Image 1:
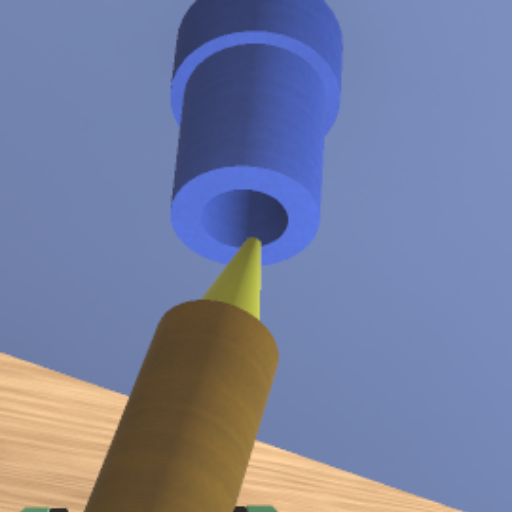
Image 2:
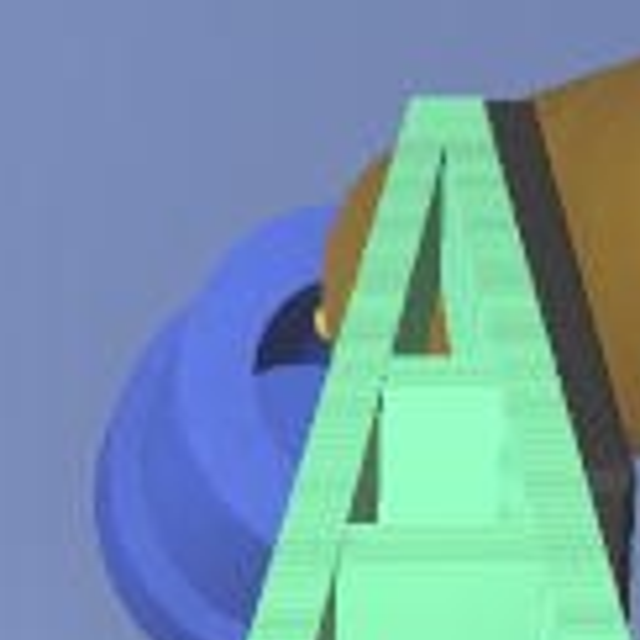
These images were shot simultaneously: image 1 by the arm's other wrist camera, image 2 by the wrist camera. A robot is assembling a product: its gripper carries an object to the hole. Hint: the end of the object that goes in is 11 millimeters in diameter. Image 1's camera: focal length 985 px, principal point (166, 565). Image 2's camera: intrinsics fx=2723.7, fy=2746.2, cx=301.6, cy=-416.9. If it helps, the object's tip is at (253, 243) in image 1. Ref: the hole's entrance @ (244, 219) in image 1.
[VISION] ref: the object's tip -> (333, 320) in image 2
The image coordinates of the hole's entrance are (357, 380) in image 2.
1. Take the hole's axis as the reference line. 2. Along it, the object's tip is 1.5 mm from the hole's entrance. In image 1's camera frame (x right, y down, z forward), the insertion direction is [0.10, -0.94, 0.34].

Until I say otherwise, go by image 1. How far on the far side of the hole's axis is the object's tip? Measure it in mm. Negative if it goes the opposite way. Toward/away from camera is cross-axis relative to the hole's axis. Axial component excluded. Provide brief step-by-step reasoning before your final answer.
Image 1: tip at (253, 243), hole at (244, 219)
Image 2: tip at (333, 320), hole at (357, 380)
Let g be the gap along the axis, d the offset away from image 1's camera, and s the offset to the right in image 1
s ≈ 1.5 mm
In image 1 it looks 3.1 mm out along the axis: 0.77 g + 0.63 d = 3.1
In image 2 it looks -3.0 mm across the axis (right is positive): -0.61 d - 0.79 s = -3.0
Solving: g = 1.6 mm, d = 3.0 mm
Final answer: 3.0
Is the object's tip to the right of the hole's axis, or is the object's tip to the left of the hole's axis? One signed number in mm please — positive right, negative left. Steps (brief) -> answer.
Tip at (253, 243), hole at (244, 219)
Gap along the axis ≈ 1.5 mm
Pushed straight in, it lands at (253, 234)
Its miss has a component of 10.6 px right
Scale that way ≈ 7.1 px/mm
Offset = 10.6 / 7.1 = 1.5 mm
Final answer: 1.5
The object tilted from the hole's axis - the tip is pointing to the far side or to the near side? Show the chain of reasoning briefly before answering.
If it were straight, the object would be seen about 52° from end-on
It's seen about 41° from end-on
Its rear end leans 52 - 41 = 11° to the near side, so its tip points to the far side
Final answer: Far side
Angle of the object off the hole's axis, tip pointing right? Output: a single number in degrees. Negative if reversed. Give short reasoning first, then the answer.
Tip at (253, 243)
30 mm back along its center line: (199, 399)
If it were straight, that would be at (238, 432)
The difference has a component of 40.9 px left
At about 7.74 px/mm, that's 40.9 / 7.74 = 5.3 mm
Its rear end leans asin(5.3 / 30) = 10° that way, so its tip points right
Final answer: 10
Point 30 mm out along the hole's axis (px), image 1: (228, 409)
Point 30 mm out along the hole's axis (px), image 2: (464, 220)
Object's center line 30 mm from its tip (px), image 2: (549, 277)
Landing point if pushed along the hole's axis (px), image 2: (328, 328)
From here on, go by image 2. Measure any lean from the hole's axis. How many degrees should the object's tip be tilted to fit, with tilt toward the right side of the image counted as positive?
11°
